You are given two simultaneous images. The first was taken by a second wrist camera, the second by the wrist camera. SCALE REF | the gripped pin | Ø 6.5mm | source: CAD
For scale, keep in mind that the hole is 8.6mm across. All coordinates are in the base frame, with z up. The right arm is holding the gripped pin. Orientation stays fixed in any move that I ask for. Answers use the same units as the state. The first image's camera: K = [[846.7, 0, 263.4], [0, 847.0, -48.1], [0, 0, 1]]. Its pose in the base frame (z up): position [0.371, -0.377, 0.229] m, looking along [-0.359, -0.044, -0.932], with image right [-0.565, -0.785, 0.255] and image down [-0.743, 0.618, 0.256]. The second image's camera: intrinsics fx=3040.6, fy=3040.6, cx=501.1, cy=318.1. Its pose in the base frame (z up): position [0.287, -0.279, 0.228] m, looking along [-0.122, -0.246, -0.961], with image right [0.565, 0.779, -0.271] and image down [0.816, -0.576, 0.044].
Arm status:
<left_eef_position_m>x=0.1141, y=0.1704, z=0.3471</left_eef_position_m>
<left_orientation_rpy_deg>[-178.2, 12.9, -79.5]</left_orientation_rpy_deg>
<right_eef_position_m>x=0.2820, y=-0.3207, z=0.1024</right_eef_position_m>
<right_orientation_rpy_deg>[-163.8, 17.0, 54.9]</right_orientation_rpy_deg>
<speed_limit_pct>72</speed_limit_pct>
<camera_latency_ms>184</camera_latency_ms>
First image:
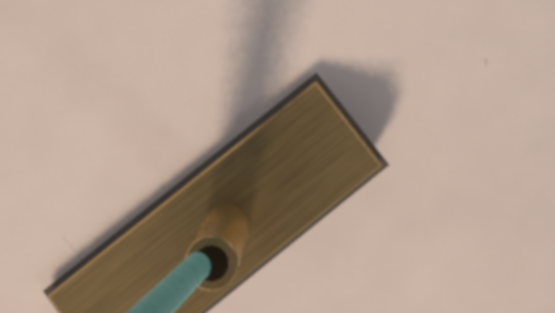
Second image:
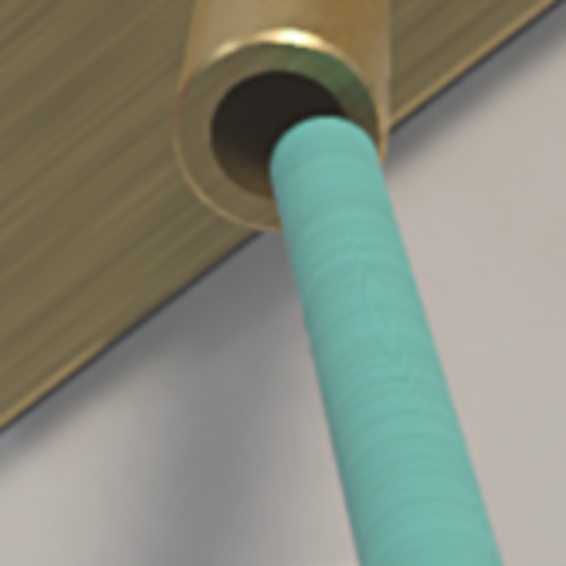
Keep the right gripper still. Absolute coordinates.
x=0.2820, y=-0.3207, z=0.1024
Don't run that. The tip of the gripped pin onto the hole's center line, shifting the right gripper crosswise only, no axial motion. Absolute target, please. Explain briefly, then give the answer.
Now at x=0.2820, y=-0.3207, z=0.1024
Move by x=-0.0018, y=-0.0020, z=0.0010
x: 0.2820 - 0.0018 = 0.2802
y: -0.3207 - 0.0020 = -0.3227
z: 0.1024 + 0.0010 = 0.1034
Final answer: x=0.2802, y=-0.3227, z=0.1034
